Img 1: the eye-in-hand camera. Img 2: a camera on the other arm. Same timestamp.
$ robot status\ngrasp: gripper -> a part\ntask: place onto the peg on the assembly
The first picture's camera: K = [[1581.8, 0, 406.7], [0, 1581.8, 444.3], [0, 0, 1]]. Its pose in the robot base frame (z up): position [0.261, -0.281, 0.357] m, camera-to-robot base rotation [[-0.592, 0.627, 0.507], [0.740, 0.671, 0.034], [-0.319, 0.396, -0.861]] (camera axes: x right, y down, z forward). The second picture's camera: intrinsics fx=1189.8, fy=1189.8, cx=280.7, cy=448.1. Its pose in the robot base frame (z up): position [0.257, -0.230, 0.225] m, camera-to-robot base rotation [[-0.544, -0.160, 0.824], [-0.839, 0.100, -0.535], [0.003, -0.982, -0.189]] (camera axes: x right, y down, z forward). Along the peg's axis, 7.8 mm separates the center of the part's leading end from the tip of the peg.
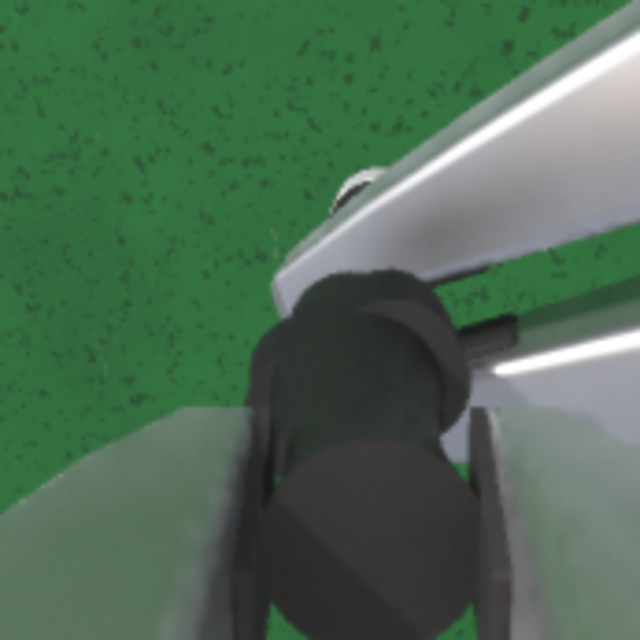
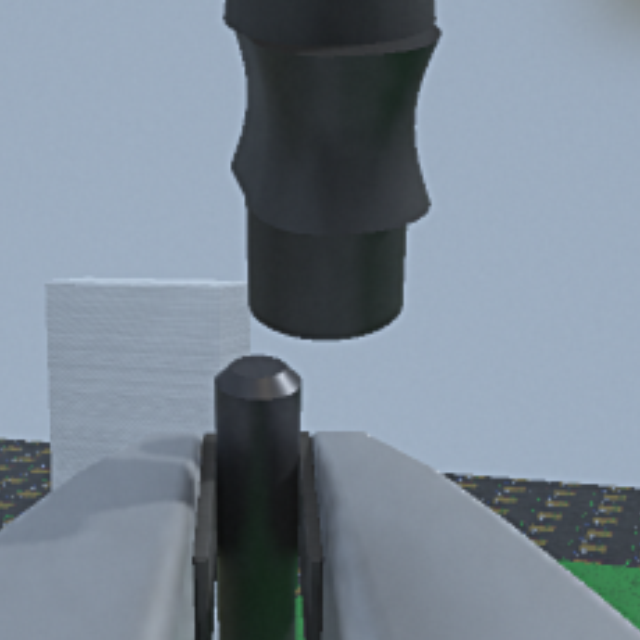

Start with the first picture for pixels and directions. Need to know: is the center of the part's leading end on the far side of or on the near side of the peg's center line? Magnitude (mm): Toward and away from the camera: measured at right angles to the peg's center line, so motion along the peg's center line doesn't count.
7 mm to the near side

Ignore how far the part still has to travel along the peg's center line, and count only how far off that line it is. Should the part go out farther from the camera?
Yes

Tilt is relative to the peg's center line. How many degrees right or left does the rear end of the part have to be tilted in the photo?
5° left.

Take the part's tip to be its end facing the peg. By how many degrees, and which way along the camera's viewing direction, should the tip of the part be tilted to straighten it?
2° toward the camera
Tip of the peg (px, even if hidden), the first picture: (327, 376)
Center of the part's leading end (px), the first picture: (351, 332)
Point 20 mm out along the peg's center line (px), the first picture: (308, 436)
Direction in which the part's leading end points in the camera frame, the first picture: [-0.06, -0.31, 0.95]
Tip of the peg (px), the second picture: (258, 366)
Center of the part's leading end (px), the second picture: (325, 305)
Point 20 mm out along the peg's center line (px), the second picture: (259, 140)
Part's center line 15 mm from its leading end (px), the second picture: (327, 126)
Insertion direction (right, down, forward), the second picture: [-0.01, 0.88, 0.47]
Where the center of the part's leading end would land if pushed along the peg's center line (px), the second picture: (322, 391)
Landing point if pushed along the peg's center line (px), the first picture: (356, 313)
